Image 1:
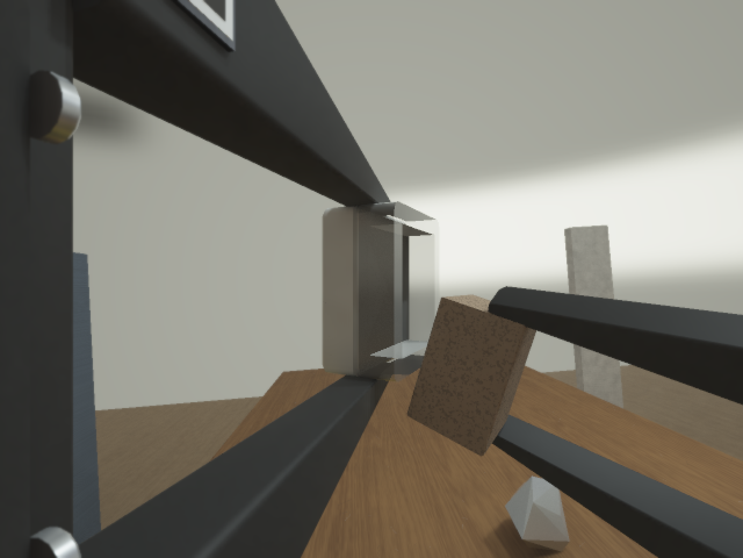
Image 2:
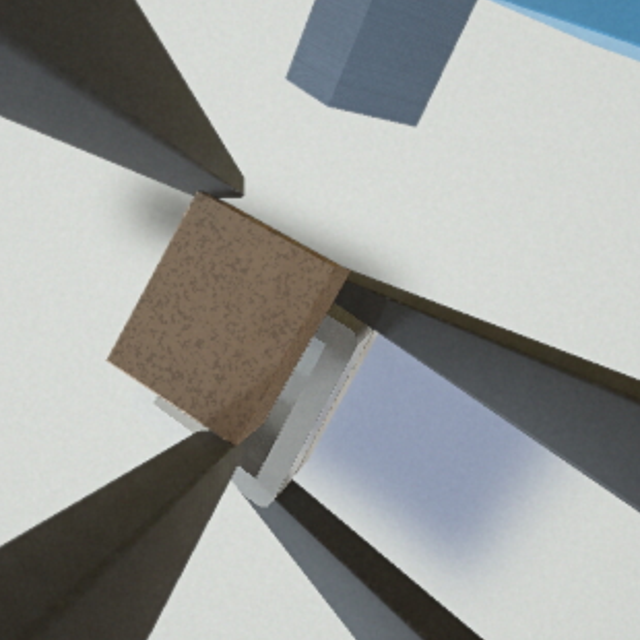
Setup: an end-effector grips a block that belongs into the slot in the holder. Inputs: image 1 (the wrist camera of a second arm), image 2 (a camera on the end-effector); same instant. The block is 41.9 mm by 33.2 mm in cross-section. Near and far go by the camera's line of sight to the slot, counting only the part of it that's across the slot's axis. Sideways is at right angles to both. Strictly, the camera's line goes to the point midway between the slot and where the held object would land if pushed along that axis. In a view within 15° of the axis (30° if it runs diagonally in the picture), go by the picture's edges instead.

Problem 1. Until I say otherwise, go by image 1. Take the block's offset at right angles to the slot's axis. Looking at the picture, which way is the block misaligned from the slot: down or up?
Down
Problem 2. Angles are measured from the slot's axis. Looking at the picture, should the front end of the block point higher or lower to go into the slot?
lower
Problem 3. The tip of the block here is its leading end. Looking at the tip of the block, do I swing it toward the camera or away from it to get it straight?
Toward
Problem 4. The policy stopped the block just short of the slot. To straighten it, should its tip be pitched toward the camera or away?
Its tip should be pitched toward the camera.
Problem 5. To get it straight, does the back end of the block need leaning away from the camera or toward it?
Away from the camera
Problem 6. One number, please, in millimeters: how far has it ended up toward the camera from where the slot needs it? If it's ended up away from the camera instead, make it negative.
-4 mm
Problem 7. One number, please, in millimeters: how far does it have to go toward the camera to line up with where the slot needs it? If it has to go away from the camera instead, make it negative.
+4 mm
